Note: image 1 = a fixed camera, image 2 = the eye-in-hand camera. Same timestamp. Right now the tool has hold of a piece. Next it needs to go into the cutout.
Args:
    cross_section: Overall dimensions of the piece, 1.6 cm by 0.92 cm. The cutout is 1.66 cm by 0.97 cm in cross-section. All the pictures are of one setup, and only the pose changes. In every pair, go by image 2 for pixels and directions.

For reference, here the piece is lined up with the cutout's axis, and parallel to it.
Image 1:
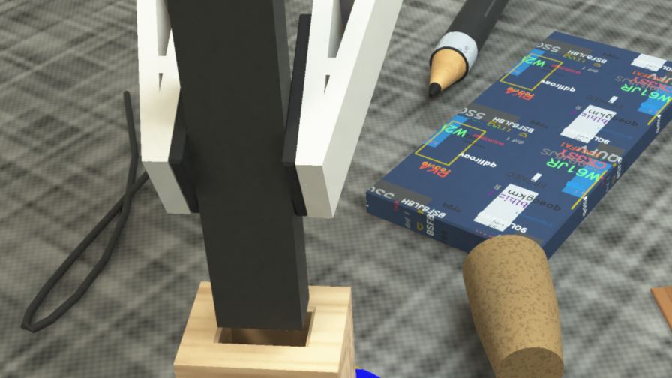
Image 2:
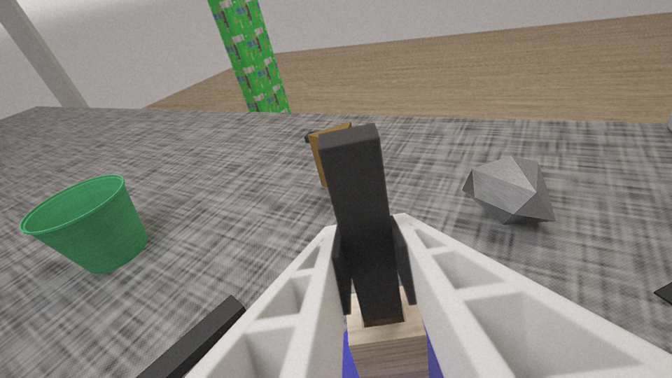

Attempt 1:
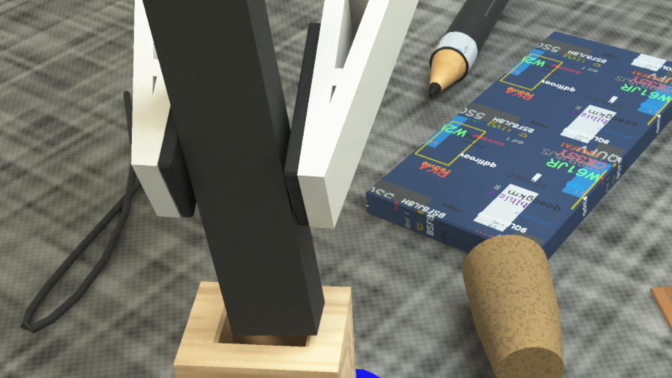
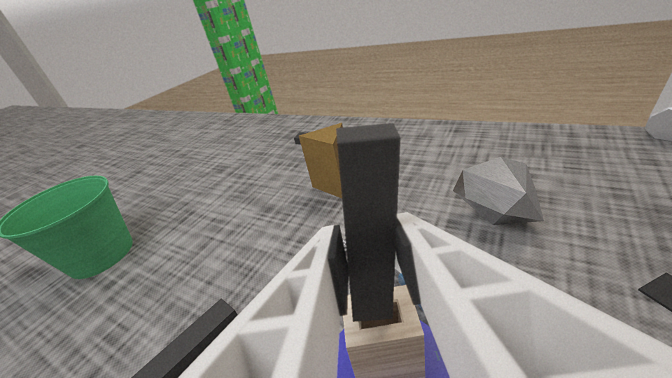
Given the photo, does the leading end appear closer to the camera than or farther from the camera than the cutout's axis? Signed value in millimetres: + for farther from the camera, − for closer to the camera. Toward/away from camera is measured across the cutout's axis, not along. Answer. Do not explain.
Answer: 1

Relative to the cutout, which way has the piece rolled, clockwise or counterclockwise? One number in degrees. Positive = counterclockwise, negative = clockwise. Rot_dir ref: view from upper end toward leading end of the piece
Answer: -2
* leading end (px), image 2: [371, 310]
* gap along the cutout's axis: 2 mm

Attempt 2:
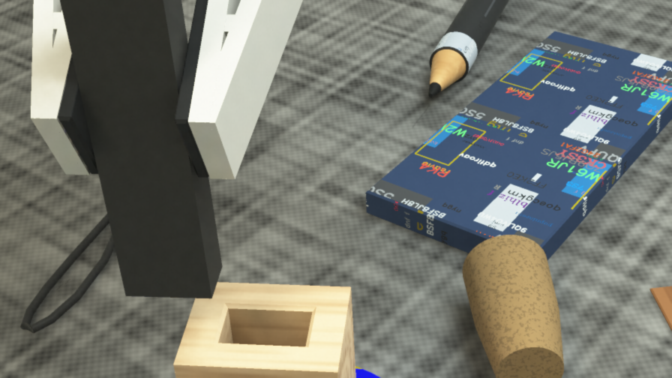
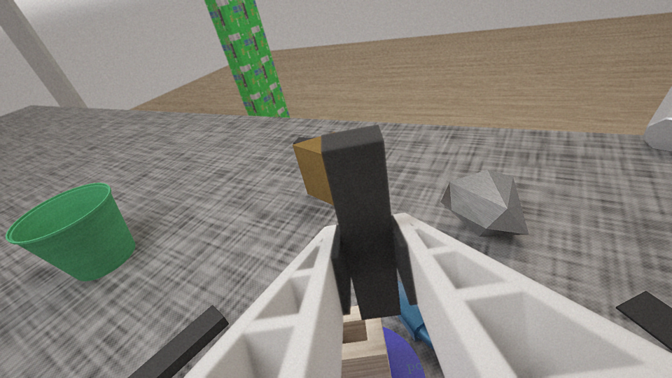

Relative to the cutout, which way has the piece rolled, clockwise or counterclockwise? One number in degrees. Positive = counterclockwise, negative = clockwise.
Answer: 0
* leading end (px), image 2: [379, 307]
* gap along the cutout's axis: 11 mm

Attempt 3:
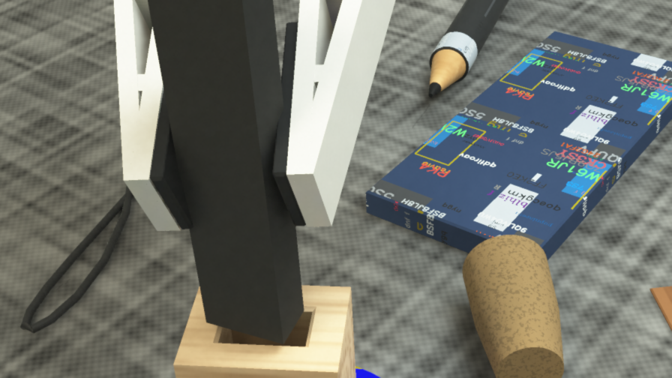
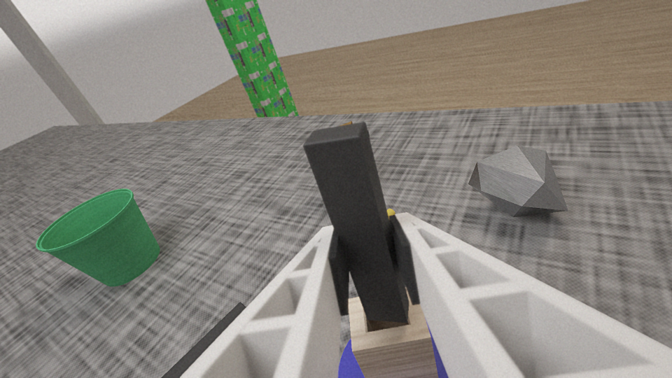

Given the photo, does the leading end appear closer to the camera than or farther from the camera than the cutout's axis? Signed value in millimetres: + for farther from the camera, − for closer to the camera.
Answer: 0

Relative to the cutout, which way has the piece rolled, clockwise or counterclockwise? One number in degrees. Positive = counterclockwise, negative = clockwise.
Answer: -17
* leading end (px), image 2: [388, 311]
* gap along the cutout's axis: 2 mm
